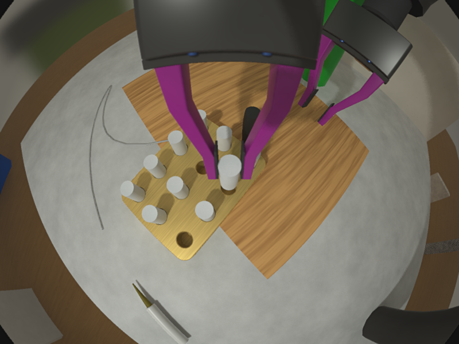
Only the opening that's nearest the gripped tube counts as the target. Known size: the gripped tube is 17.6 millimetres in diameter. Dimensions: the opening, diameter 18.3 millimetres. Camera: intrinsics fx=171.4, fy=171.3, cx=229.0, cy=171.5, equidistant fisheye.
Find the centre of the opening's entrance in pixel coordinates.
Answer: x=228, y=187
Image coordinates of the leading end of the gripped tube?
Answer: x=228, y=182
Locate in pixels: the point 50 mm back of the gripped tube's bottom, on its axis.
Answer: x=229, y=167
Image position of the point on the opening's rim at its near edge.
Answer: x=227, y=194
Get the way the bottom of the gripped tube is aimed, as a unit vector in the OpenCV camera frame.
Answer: [-0.01, 0.28, 0.96]
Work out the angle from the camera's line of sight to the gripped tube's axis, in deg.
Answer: 13 degrees
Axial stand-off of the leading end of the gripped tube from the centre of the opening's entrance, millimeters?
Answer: Hard to tell from this far: roughly 14 to 35 mm. A closer look would settle it.
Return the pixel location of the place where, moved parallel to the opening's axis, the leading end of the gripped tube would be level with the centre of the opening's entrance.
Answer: x=228, y=187
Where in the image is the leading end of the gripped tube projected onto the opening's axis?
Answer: x=229, y=182
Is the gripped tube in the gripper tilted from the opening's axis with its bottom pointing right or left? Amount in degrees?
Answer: Right, 1 degree
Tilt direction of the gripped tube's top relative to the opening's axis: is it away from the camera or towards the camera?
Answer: Towards
